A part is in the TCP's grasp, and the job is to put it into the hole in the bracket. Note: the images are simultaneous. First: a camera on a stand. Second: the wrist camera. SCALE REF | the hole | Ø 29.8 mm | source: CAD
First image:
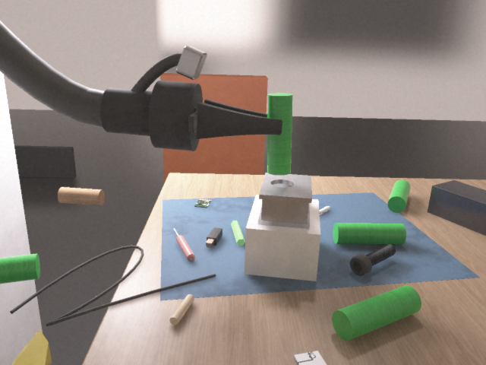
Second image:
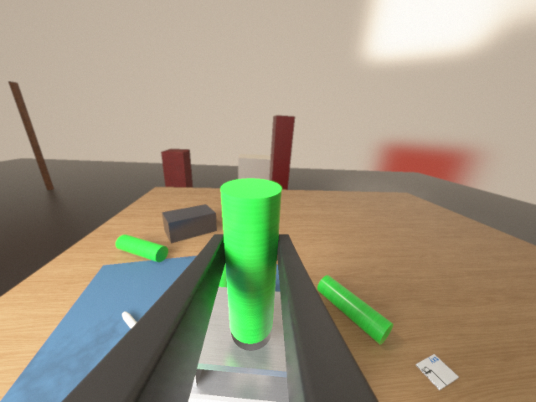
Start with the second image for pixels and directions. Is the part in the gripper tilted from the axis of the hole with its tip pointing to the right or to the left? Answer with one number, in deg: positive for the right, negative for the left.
2

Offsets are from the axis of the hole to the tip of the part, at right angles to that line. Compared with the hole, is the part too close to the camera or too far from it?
Too close

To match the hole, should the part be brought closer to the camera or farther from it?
Farther

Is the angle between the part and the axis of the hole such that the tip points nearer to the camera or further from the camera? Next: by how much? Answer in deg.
2 degrees further
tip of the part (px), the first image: [279, 172]
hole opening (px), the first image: [282, 183]
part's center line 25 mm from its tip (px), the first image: [279, 152]
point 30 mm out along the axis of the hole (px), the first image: [283, 160]
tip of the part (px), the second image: [251, 320]
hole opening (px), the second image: [251, 329]
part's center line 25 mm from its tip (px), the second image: [251, 294]
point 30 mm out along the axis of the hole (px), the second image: [253, 298]
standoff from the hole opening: 15 mm
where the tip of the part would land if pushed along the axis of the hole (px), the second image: [250, 335]
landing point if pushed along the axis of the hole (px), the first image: [278, 183]

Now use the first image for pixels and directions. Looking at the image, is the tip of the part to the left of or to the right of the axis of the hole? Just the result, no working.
left
